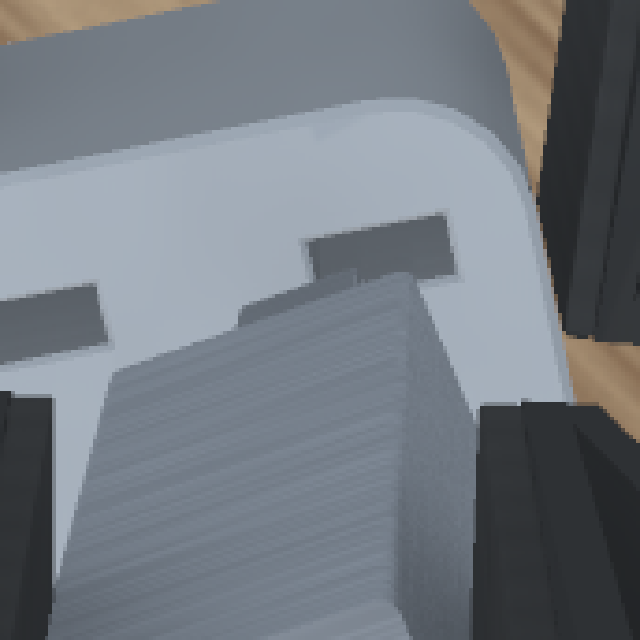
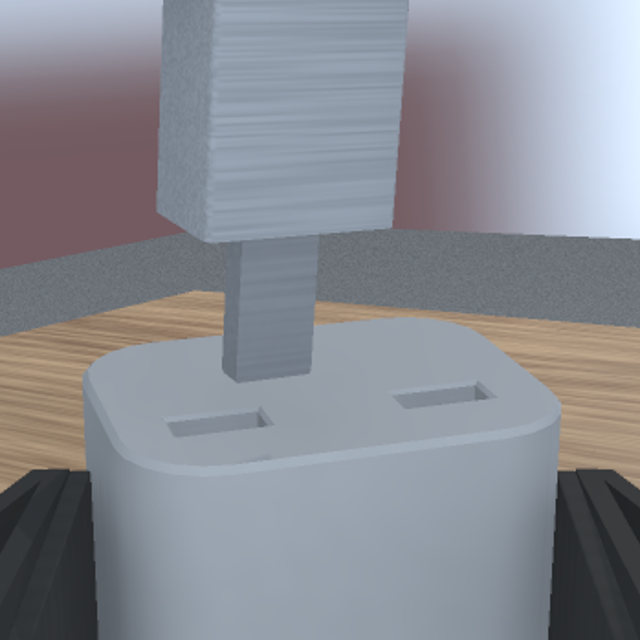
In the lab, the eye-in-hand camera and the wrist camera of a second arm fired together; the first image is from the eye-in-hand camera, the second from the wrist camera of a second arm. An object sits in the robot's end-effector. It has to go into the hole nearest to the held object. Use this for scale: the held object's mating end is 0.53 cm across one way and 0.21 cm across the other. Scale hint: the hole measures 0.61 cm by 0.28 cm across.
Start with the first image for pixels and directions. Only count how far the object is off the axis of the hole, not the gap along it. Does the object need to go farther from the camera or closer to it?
Closer to the camera, by 1.0 mm.
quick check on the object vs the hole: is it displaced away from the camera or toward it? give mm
away from the camera, 1.0 mm
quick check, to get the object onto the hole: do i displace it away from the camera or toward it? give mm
toward the camera, 1.0 mm
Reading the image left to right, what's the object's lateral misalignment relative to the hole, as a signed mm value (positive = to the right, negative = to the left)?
-3.2 mm
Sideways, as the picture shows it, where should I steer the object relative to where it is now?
Further right
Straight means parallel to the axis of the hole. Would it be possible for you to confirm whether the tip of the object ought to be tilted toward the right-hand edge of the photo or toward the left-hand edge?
It ought to be tilted toward the left-hand edge.
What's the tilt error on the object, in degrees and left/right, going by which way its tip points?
3.2° right
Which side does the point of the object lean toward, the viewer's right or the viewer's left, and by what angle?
The viewer's right, 3.2°
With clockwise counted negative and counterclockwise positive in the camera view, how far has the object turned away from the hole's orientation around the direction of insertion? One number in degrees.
+9.9°
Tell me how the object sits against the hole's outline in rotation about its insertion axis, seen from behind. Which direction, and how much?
Counterclockwise, 9.9 degrees
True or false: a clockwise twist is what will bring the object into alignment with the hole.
True
